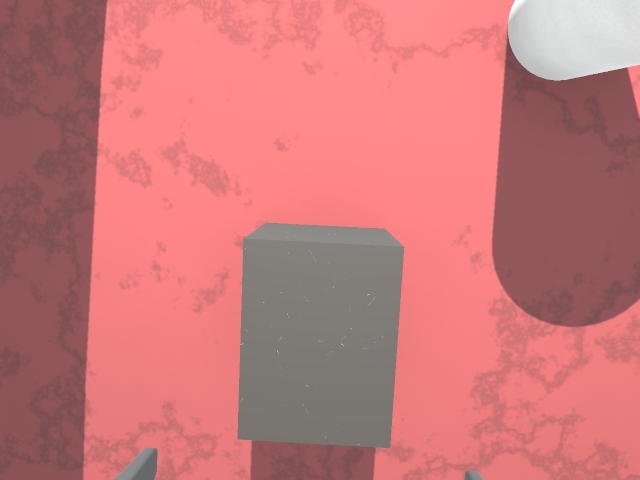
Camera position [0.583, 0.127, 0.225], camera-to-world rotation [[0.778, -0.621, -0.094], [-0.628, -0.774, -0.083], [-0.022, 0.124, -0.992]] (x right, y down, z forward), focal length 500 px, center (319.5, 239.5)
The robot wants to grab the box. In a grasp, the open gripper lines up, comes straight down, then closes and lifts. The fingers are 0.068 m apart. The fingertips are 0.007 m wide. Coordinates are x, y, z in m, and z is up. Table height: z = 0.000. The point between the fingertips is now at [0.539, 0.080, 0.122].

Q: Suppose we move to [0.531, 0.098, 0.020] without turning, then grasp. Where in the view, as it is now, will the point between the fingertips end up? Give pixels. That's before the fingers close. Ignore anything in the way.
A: [279, 310]

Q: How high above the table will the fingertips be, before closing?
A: 0.020 m

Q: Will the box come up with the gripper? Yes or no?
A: No
